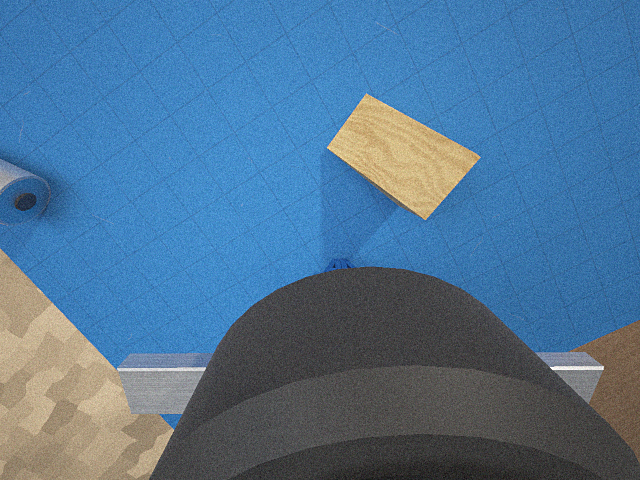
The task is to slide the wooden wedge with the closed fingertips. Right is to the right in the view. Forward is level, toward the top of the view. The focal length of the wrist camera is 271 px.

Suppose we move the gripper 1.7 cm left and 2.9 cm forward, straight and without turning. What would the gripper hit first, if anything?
Nothing
